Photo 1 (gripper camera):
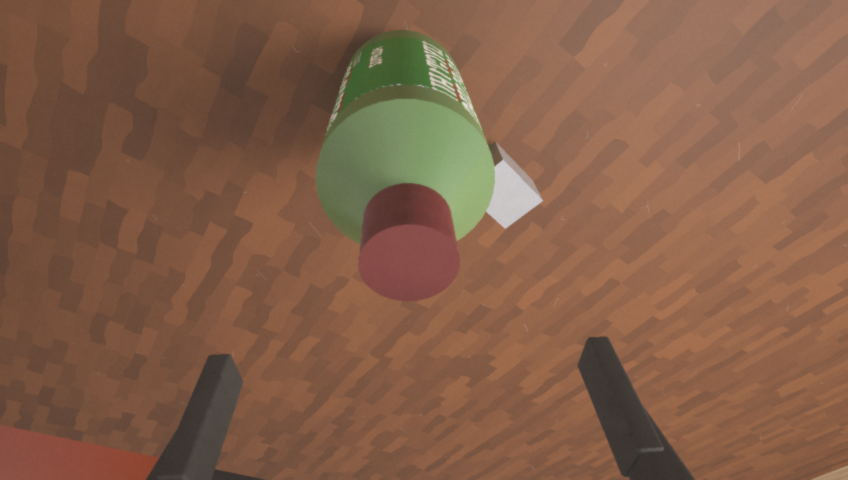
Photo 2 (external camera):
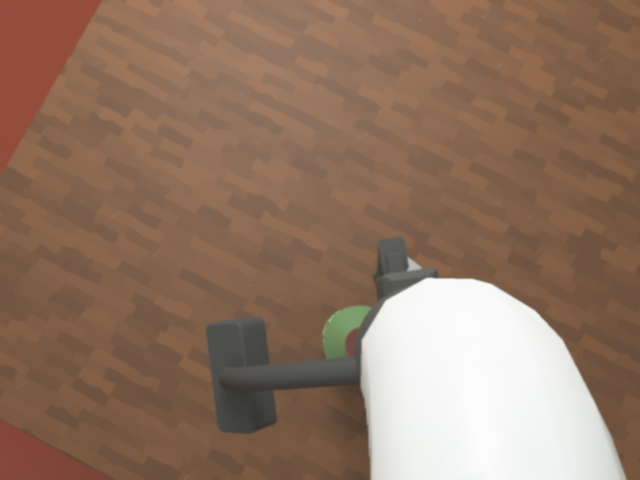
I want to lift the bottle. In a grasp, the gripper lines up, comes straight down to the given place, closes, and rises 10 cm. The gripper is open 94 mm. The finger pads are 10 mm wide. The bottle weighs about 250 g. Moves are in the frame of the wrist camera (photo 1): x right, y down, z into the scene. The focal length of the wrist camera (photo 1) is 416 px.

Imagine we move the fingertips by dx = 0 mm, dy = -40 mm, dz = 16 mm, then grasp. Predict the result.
It's held firmly, and lifts cleanly.

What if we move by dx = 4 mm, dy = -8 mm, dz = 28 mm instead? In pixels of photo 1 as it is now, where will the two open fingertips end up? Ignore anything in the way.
(287, 318) and (562, 306)

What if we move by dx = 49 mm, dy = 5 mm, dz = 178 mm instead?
(422, 296) and (554, 290)

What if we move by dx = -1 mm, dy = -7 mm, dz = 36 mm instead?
(280, 316) and (541, 305)

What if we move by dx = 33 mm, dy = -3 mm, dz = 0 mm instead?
(359, 356) and (698, 340)

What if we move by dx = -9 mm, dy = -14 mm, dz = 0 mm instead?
(205, 314) and (549, 299)

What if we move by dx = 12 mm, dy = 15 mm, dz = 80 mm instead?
(341, 347) and (541, 338)

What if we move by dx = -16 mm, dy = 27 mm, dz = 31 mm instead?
(232, 419) and (502, 405)
